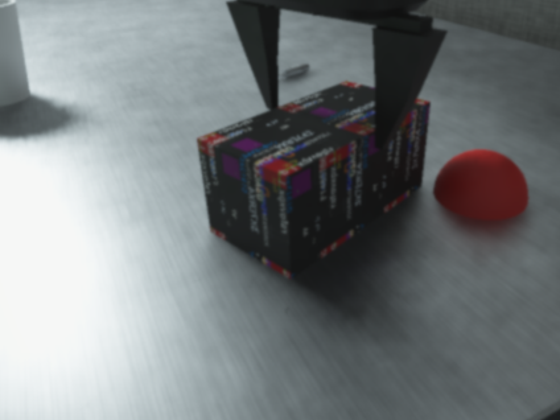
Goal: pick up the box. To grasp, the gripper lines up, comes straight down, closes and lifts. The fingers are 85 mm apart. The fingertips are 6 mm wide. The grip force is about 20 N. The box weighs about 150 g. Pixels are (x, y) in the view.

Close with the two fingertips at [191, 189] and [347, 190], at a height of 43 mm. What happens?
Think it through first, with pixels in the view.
Way in: clear.
The fingers overlap it by 21 mm from their tips.
They meet a corner or a slope.
That's too steep for friction to hold.
Answer: It slips out as the fingers close.
